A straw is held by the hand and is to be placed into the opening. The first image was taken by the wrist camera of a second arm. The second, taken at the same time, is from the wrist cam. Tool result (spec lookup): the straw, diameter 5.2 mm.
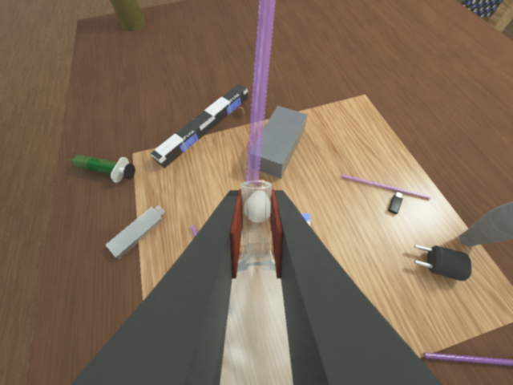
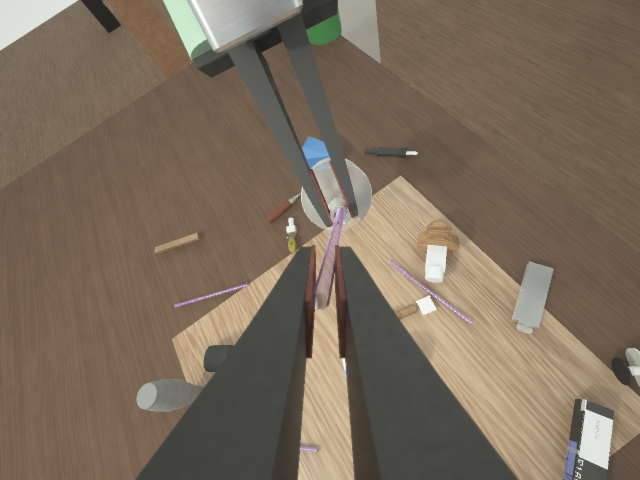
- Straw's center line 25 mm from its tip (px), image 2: (339, 220)

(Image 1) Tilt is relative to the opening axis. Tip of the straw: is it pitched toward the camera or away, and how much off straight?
Away, 2.4°

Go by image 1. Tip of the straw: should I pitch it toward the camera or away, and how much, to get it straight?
Toward, 2.4°
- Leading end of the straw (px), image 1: (251, 182)

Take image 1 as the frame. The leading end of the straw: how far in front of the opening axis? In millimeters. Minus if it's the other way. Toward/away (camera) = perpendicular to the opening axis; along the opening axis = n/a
3

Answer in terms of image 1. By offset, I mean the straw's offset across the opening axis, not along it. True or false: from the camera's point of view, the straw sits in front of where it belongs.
True

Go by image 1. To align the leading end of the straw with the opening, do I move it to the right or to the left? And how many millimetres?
2 mm right

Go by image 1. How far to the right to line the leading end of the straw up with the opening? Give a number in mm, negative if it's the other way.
2
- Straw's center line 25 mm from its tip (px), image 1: (257, 118)
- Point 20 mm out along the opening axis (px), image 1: (256, 135)
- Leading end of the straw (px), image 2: (341, 210)

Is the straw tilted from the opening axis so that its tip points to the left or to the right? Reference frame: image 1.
Left

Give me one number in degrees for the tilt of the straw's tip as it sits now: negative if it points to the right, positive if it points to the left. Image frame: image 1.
+5.2°
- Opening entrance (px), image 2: (340, 215)
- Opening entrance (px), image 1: (256, 184)
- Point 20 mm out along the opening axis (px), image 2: (341, 223)
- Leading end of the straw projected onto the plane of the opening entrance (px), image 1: (251, 185)
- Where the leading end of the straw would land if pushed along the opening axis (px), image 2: (341, 210)
